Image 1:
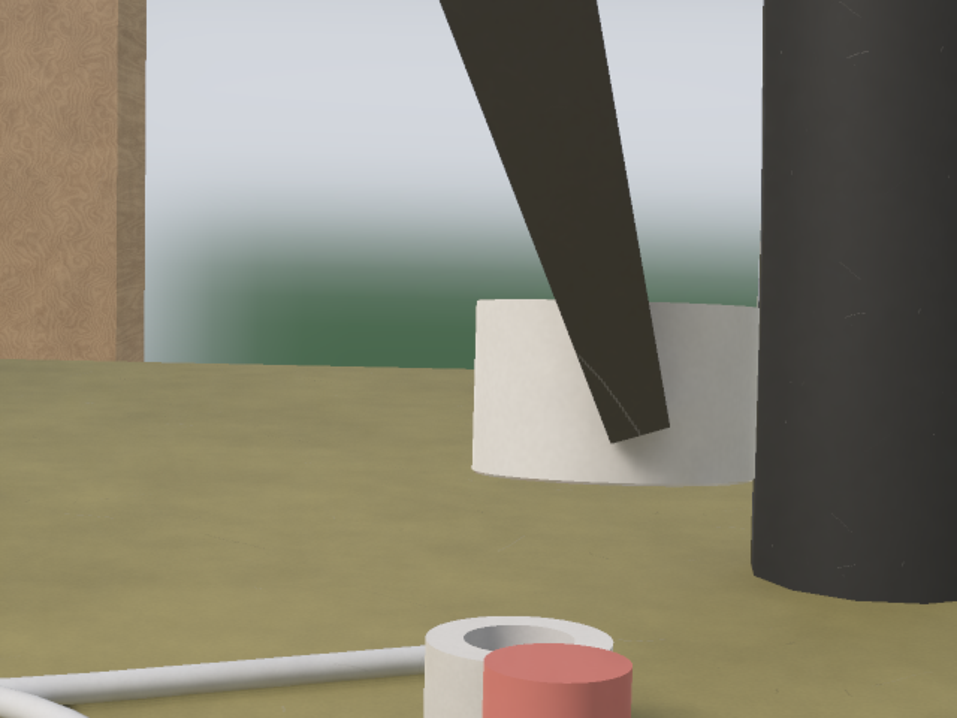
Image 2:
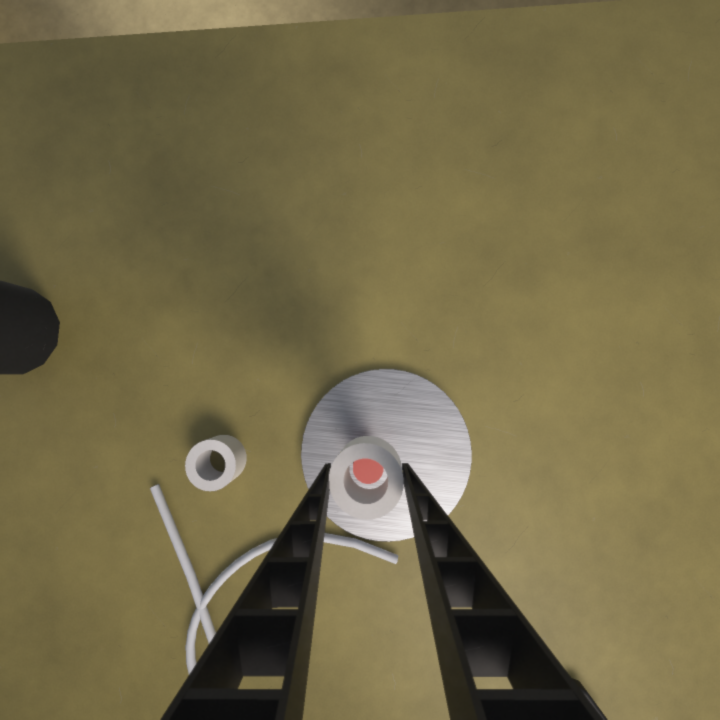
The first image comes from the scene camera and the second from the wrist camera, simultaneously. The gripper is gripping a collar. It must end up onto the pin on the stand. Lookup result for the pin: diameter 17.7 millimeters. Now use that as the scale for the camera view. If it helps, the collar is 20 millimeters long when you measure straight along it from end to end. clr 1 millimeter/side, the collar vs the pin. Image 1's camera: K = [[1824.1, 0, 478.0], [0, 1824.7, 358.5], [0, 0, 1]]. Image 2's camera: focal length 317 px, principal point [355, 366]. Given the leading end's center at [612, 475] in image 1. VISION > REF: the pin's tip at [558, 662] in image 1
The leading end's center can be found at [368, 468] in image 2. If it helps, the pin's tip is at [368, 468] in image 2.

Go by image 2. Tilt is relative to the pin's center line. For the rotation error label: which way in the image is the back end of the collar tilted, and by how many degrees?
Left, 6°
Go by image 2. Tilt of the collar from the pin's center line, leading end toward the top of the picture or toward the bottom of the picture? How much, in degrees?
0°
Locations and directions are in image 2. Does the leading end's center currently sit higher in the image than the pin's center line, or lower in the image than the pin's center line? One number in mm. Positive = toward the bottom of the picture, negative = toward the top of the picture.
-5.7
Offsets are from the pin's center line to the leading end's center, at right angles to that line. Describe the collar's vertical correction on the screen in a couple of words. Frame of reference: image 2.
Move it down
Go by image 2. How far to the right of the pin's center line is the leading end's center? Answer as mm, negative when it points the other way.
-0.3
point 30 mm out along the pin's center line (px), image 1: [565, 411]
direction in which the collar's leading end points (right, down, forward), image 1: [-0.03, 1.00, 0.01]
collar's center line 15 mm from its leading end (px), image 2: [366, 477]
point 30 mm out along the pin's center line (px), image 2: [369, 485]
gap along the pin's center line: 22.6 mm
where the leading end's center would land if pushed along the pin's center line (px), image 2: [367, 458]
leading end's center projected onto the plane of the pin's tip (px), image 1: [606, 663]
